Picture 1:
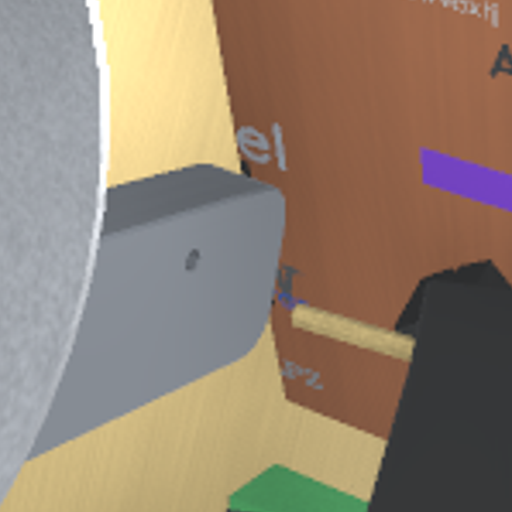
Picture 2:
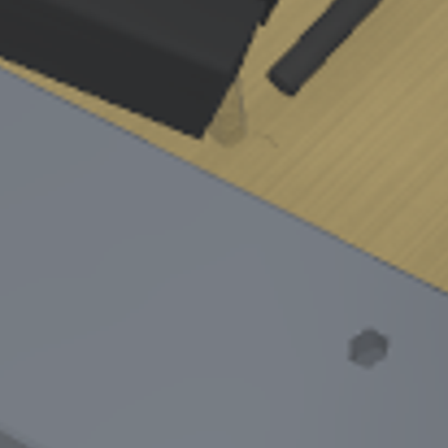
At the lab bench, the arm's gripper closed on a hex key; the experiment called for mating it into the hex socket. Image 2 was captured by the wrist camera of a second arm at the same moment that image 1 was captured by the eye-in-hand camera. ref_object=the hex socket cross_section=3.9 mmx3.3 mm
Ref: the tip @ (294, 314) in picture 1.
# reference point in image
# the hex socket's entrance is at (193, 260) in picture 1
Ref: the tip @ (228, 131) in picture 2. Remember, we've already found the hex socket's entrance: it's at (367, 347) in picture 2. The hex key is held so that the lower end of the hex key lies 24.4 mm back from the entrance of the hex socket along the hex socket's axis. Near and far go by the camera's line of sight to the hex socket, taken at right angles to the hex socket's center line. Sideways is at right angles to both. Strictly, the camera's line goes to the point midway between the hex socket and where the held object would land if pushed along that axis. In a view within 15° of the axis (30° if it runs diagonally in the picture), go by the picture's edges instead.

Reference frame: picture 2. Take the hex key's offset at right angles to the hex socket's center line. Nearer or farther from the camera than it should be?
farther
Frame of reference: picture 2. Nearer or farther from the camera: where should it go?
nearer
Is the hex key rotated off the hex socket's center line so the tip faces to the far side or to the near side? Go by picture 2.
Far side
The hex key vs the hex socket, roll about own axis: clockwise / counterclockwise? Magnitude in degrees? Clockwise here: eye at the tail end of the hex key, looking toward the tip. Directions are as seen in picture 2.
Can't tell exactly from this view: somewhere between 15.0 degrees clockwise and 18.0 degrees counterclockwise. I'd look again from closer, or from another side.
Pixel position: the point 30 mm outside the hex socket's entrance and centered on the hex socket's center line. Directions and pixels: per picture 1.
(367, 327)
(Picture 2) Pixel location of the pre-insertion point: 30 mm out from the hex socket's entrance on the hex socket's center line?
(308, 183)
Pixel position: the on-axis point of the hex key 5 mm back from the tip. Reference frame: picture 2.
(224, 105)
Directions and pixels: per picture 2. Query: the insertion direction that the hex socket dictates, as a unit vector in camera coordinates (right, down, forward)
[0.03, 0.56, 0.83]
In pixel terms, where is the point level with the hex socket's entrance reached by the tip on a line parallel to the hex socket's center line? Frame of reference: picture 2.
(283, 267)
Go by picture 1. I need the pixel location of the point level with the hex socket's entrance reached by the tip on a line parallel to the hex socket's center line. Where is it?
(149, 257)
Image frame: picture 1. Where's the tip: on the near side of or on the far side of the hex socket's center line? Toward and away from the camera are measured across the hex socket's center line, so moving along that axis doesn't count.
Near side
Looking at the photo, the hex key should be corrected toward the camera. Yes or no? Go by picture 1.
No
